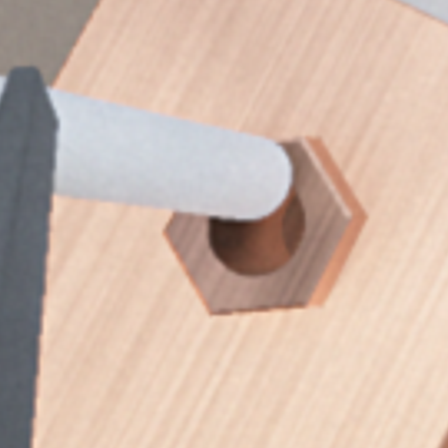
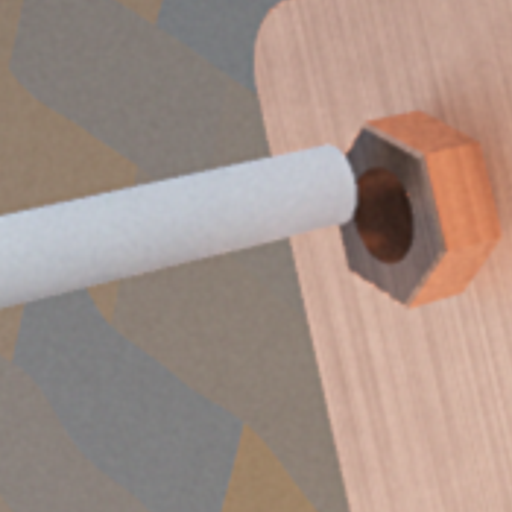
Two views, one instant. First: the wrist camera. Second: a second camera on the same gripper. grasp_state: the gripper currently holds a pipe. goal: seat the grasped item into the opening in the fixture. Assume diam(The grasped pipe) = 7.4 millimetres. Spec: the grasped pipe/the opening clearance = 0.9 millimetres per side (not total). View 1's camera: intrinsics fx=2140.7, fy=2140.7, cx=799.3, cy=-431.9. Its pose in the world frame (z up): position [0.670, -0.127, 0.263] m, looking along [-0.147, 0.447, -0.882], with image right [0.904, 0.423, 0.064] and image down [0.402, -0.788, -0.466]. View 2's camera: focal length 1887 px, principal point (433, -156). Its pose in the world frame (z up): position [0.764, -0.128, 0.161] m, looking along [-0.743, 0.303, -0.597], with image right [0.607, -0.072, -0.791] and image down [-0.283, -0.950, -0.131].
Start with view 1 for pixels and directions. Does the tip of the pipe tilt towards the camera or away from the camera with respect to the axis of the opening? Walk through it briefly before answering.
Tip at (251, 177)
30 mm back along its center line: (122, 155)
If it were straight, that would be at (149, 169)
The difference has a component of 29.7 px away from the camera
At about 12.49 px/mm, that's 29.7 / 12.49 = 2.4 mm
Its tail end leans asin(2.4 / 30) = 5° that way, so its tip points towards the camera
So: Towards
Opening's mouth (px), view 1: (256, 225)
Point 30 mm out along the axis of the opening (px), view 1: (156, 224)
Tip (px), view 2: (333, 184)
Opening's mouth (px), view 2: (382, 215)
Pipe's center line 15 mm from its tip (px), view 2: (192, 217)
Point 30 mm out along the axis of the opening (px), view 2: (104, 284)
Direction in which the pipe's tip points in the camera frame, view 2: [0.81, -0.09, 0.58]
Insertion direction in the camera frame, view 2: [0.76, -0.07, 0.65]
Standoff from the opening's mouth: 3.6 mm
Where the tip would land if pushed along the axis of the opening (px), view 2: (363, 177)
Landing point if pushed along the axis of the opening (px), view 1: (262, 178)
